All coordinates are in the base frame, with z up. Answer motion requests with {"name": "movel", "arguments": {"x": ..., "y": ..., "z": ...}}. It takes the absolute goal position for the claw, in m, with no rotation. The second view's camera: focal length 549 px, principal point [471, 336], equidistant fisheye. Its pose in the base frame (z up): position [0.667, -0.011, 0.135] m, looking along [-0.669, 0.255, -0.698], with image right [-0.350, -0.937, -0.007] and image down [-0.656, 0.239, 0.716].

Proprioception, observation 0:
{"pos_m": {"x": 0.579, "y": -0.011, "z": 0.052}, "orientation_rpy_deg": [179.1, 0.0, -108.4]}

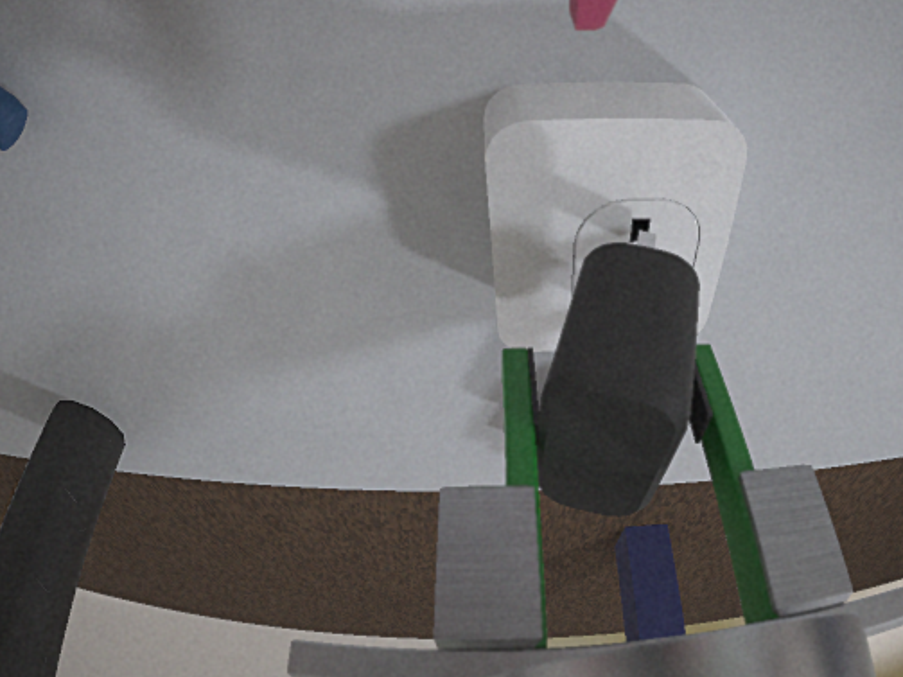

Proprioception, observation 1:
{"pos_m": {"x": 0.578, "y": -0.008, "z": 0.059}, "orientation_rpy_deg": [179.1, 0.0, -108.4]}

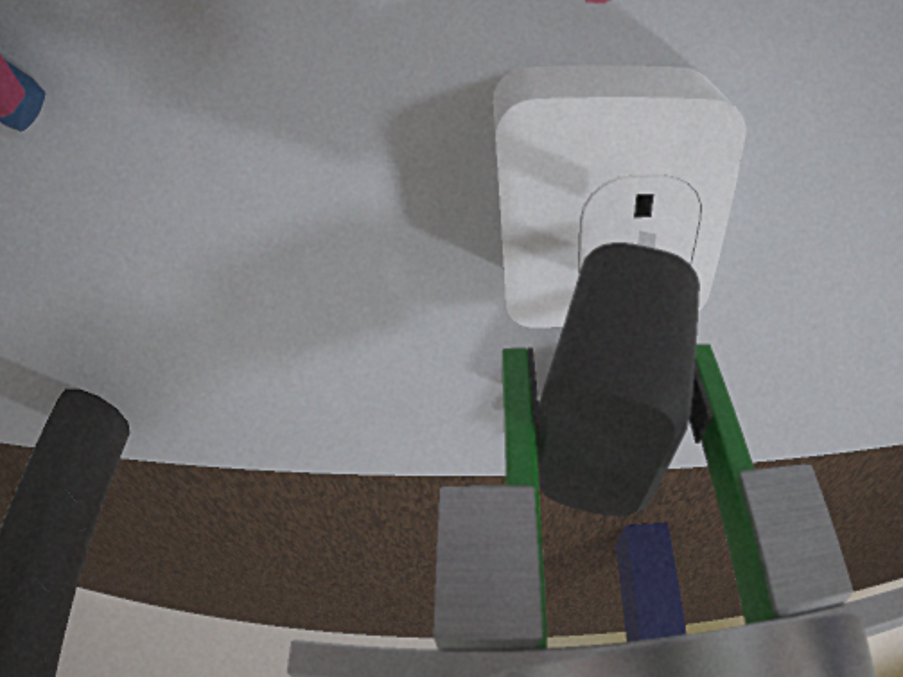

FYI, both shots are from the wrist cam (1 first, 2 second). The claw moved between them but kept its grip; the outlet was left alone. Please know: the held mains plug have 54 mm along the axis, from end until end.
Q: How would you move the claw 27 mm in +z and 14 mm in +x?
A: {"name": "movel", "arguments": {"x": 0.592, "y": -0.008, "z": 0.086}}
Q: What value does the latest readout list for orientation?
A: [179.1, 0.0, -108.4]
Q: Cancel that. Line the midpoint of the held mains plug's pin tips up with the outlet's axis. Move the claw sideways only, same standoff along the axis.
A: {"name": "movel", "arguments": {"x": 0.580, "y": -0.011, "z": 0.059}}
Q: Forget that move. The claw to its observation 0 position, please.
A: {"name": "movel", "arguments": {"x": 0.579, "y": -0.011, "z": 0.052}}
